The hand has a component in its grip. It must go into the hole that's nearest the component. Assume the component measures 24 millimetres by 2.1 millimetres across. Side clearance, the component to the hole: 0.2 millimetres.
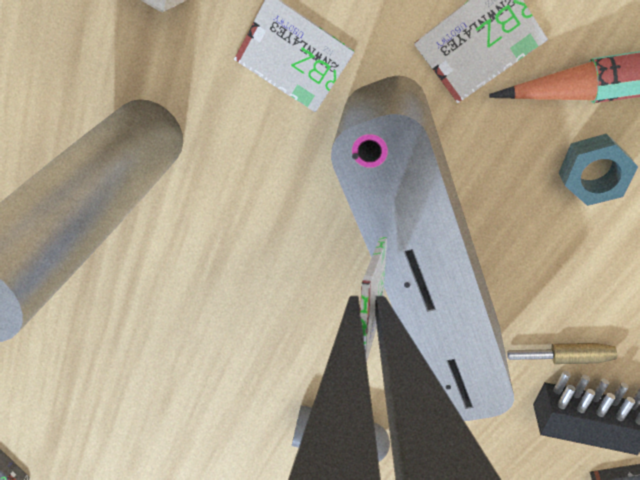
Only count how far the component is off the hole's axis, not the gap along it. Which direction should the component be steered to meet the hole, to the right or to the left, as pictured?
It should be steered to the right.

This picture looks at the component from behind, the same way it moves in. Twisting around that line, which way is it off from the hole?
Clockwise.

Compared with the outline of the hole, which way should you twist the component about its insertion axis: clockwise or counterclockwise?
Twist it counterclockwise.

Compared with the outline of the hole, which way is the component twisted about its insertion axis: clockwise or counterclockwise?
It's twisted clockwise.

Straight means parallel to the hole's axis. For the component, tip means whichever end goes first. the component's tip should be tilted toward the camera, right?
yes

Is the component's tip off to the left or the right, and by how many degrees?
The right, 6°

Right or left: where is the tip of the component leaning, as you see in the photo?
right

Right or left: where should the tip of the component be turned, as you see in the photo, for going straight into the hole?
left

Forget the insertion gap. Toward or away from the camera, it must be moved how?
Away from the camera

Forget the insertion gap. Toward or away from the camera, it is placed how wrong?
Too much toward the camera

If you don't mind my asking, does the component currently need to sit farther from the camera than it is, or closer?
farther
